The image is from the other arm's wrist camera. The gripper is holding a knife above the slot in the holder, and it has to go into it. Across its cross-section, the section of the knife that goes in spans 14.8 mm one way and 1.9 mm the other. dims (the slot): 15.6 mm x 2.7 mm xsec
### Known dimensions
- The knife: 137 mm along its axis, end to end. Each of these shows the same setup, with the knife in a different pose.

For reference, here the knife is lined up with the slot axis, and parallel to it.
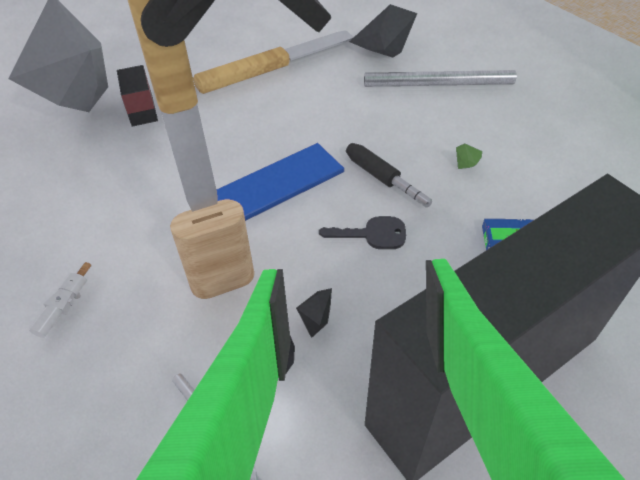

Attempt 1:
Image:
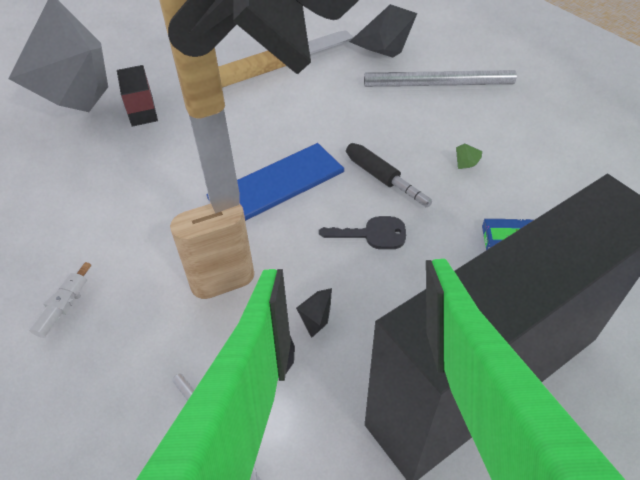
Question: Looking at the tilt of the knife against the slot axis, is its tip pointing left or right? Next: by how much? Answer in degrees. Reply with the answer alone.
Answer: 0°

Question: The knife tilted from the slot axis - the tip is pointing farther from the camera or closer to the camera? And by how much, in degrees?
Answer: 0°
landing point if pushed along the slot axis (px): [227, 211]

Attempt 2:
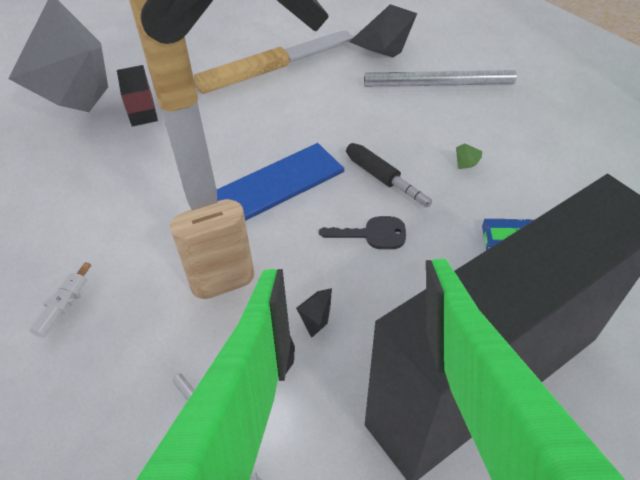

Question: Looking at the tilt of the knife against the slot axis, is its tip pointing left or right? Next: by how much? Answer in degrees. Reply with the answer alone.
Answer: 0°

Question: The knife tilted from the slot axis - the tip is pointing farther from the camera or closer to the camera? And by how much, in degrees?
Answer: 0°
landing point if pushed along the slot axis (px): [207, 217]

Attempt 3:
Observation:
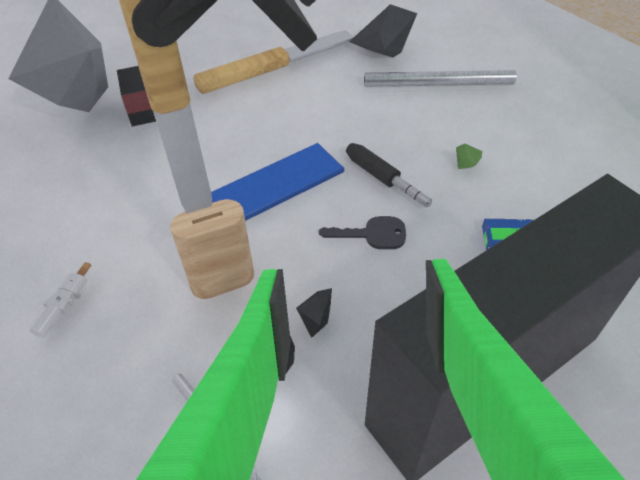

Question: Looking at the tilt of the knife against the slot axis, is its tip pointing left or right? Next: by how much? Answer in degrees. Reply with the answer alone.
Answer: 0°

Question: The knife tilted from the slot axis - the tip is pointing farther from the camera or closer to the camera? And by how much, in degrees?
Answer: closer, 1°
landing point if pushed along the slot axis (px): [202, 221]

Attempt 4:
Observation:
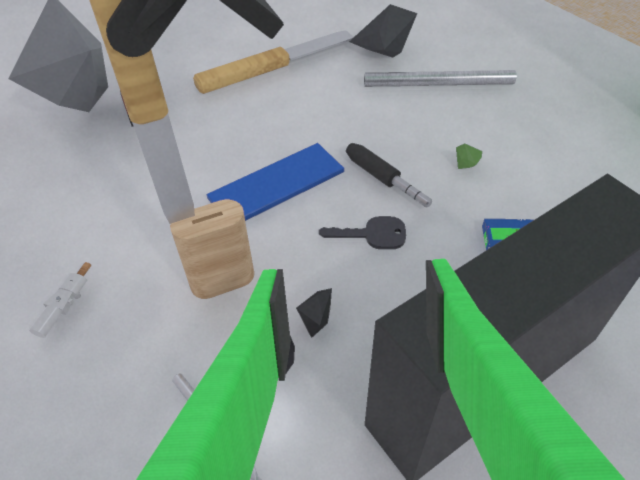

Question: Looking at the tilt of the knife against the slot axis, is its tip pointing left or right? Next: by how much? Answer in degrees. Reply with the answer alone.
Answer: 0°

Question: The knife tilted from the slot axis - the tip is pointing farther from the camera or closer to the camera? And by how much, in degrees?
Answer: closer, 3°
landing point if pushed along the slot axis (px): [183, 223]

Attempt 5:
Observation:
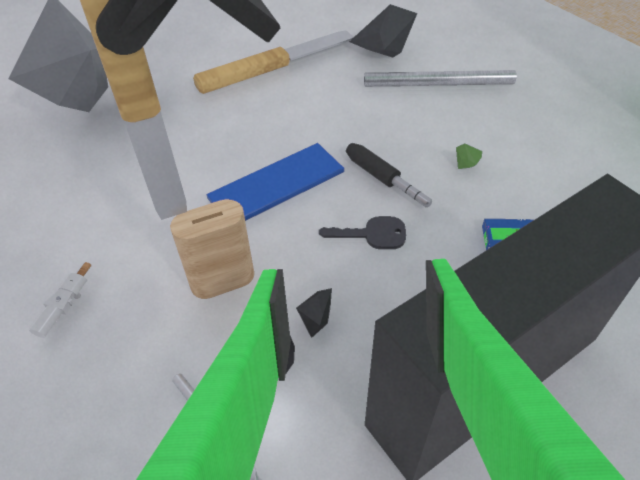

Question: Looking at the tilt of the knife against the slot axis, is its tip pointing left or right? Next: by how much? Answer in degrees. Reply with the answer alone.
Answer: 0°

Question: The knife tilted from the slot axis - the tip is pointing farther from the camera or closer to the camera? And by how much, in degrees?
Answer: 0°
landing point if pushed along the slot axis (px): [177, 226]

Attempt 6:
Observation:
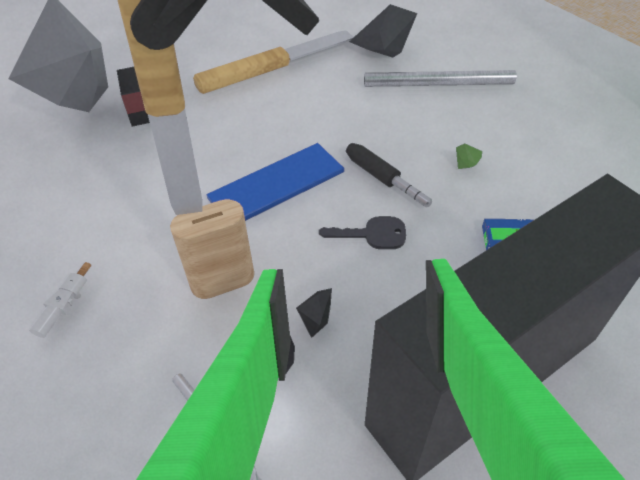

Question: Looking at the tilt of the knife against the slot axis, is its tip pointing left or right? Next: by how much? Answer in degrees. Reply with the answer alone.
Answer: left, 3°

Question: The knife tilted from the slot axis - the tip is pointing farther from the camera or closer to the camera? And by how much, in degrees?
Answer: 0°
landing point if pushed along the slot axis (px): [192, 223]

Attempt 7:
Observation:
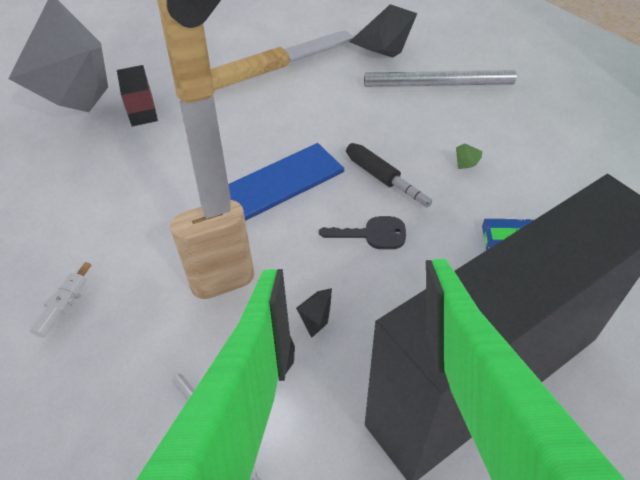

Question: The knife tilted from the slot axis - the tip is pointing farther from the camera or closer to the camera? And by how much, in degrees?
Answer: closer, 15°
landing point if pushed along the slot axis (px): [218, 217]
